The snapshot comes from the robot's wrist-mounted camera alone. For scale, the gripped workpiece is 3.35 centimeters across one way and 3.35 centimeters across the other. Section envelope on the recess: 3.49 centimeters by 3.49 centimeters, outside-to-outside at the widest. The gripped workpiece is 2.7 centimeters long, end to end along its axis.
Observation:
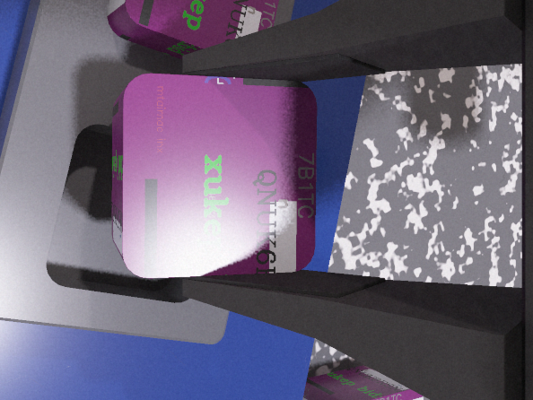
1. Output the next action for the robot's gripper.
Tilt the gripped workpiece's rear end 2 degrees up in the image and 12 degrees away from the camera, pivoting on its leading end. Turn it 13 degrees clockwise, as seen from its rear end. Shift the gripped workpiece 10.4 mm down in the image and 6.7 mm towards the camera. Then guide it straight in.

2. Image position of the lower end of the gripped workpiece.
[193, 173]

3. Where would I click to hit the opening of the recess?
[140, 216]

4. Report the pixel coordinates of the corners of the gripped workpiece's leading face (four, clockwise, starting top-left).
[112, 89], [270, 96], [268, 250], [111, 255]

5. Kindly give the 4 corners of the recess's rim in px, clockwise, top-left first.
[80, 118], [226, 158], [194, 305], [40, 283]

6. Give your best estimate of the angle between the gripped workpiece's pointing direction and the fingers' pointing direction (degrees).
39

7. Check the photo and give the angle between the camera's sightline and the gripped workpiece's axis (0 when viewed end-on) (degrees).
11

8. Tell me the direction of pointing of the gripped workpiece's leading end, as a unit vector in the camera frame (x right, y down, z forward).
[-0.28, -0.02, 0.96]

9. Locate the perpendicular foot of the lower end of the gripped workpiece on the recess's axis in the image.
[158, 220]

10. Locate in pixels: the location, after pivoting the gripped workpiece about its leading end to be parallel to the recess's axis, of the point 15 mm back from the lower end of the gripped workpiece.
[225, 173]
